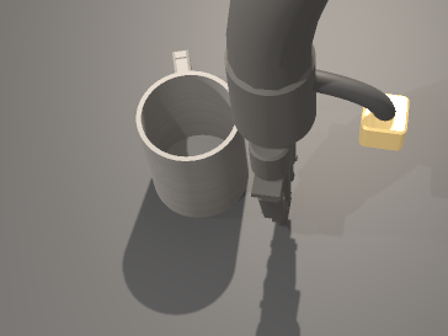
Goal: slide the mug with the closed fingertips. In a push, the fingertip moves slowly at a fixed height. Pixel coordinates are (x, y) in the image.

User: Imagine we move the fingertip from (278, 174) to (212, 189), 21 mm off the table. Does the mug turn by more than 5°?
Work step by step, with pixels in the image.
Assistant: In the image, it goes mostly left.
The center of mass is at (195, 143). Projected to the push's height, it's at (197, 155).
The push's line passes below the center of mass.
Pushing left, below the center of mass, turns it clockwise.
Answer: Yes.
